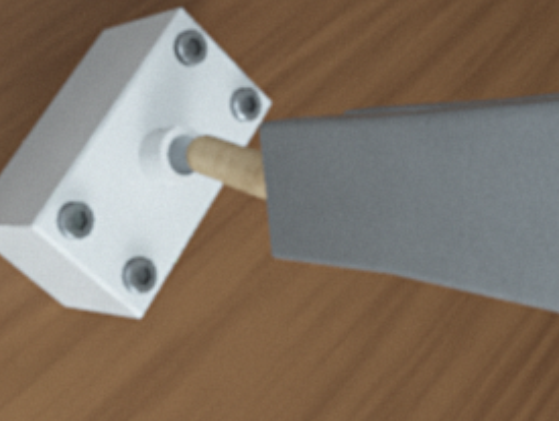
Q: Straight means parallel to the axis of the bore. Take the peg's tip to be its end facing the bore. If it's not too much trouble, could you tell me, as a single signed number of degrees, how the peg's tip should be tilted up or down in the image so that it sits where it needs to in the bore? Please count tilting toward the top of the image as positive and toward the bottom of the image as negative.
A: -19°

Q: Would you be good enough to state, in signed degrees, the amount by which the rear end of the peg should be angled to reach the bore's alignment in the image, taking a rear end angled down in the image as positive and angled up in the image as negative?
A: -19°

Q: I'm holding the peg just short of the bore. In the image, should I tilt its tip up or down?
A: Down

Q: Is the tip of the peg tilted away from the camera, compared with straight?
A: No

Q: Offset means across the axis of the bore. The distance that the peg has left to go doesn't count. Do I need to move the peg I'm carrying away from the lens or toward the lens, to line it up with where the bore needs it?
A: I need to move it toward the lens.

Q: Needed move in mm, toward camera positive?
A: 1 mm

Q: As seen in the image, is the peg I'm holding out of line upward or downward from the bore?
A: upward

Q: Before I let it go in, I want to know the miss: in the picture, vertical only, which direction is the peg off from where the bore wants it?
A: Up

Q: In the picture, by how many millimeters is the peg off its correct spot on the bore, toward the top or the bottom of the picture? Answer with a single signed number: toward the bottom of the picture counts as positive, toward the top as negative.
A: -1 mm
